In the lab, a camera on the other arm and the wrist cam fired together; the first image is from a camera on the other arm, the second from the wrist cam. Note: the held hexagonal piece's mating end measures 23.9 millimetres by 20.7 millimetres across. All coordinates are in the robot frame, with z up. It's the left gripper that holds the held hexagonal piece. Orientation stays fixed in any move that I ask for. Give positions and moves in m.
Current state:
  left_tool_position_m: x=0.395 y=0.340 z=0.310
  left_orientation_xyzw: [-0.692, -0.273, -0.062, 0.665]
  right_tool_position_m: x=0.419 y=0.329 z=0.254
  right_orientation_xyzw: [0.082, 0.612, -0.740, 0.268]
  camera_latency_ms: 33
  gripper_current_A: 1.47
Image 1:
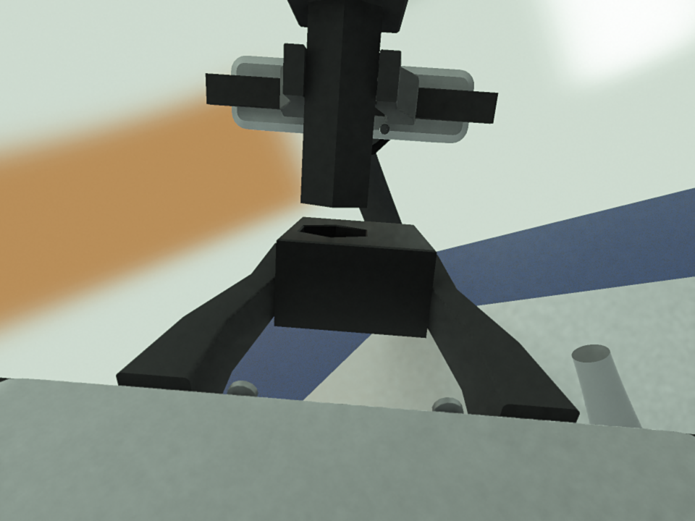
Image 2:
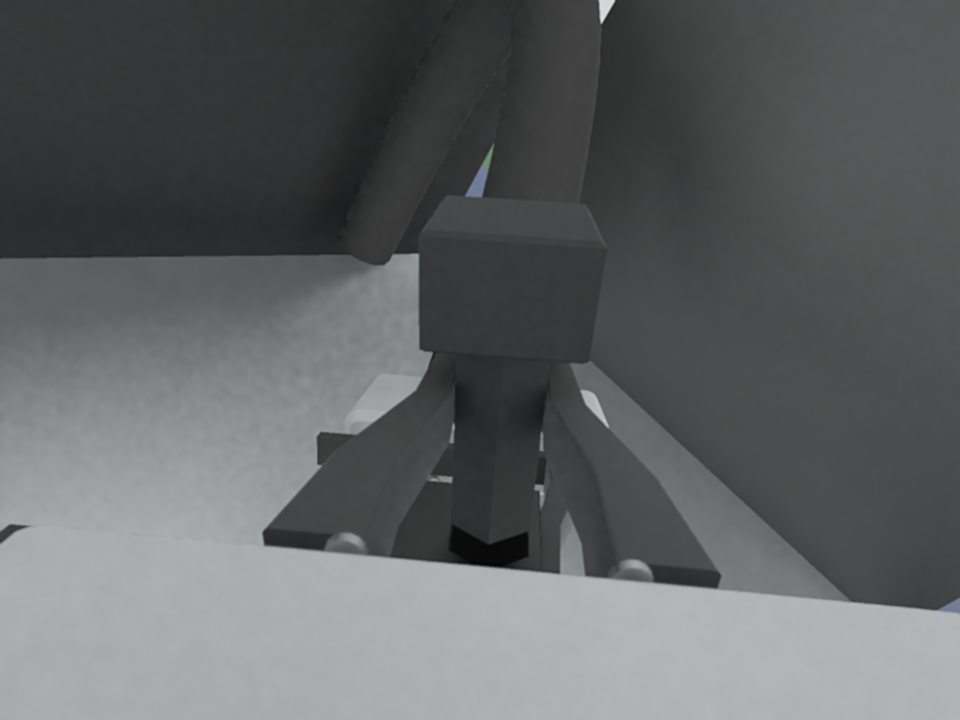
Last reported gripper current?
1.47 A

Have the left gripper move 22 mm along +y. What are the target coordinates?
x=0.395 y=0.362 z=0.310
